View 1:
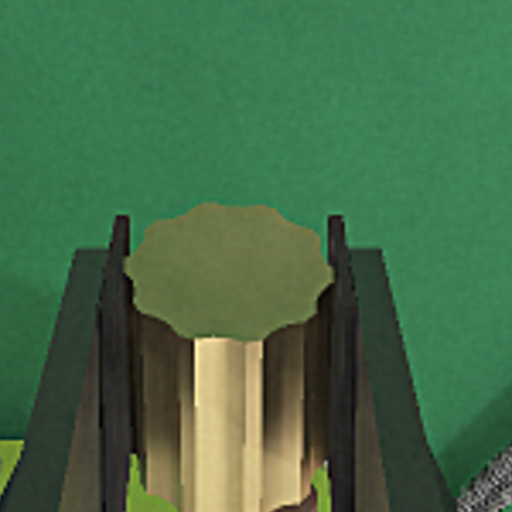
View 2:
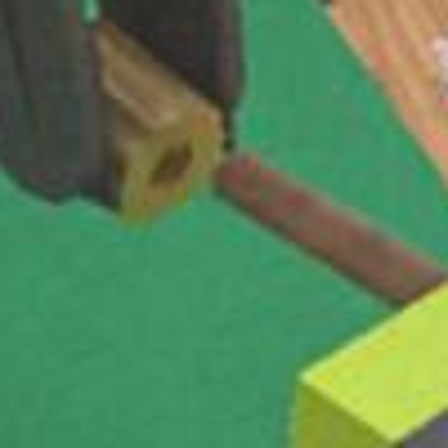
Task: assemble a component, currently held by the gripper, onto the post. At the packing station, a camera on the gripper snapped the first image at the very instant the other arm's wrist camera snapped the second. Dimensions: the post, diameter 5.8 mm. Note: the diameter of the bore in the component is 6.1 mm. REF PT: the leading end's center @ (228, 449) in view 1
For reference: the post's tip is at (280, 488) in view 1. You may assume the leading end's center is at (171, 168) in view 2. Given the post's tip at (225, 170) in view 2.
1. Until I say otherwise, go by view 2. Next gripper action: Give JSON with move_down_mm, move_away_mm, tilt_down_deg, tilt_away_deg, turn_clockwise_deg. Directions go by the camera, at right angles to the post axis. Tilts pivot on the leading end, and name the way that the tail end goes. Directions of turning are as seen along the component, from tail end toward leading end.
{"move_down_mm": -2.7, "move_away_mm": 2.9, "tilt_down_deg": 8, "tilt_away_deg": 6, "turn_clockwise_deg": 0}
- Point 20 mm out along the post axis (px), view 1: (278, 269)
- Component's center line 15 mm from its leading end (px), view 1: (228, 305)
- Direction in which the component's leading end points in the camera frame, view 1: [0.00, 0.79, 0.61]
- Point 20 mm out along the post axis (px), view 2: (95, 91)
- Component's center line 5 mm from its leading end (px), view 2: (139, 141)
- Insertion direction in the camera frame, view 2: [0.60, 0.50, -0.62]
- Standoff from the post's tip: 3.9 mm
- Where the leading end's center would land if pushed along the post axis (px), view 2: (197, 184)
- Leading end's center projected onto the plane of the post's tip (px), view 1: (229, 490)

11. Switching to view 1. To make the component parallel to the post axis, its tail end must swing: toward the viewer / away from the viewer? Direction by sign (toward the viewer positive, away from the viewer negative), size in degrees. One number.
-10

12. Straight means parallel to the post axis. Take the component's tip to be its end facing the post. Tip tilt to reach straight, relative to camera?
10° toward the camera.
